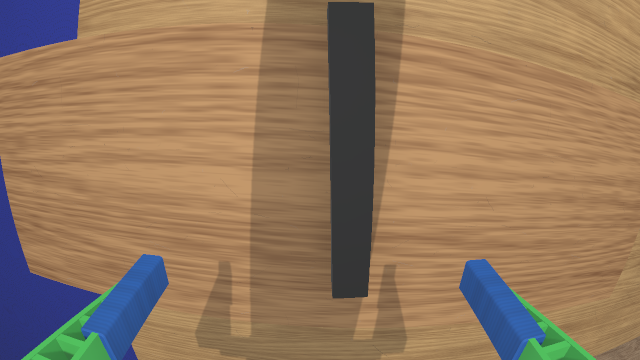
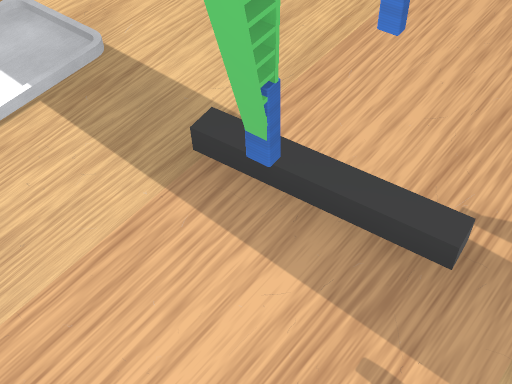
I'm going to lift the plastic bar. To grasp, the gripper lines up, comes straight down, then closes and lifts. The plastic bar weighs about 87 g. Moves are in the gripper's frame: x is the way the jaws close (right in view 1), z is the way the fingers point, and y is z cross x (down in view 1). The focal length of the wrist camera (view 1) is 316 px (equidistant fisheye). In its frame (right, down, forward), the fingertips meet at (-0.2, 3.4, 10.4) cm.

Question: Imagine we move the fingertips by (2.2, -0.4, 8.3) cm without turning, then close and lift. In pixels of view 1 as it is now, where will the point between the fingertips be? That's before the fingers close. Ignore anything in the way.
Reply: (353, 188)

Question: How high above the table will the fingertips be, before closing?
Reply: 2.4 cm

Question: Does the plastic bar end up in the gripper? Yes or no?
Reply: No

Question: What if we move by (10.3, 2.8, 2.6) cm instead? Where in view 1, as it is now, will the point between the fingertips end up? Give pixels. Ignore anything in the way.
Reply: (511, 282)

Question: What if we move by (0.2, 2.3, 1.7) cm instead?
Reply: (319, 299)

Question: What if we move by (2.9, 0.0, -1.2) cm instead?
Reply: (406, 301)

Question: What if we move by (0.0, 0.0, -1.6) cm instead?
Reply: (313, 311)

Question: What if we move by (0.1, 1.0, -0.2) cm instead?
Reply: (316, 306)
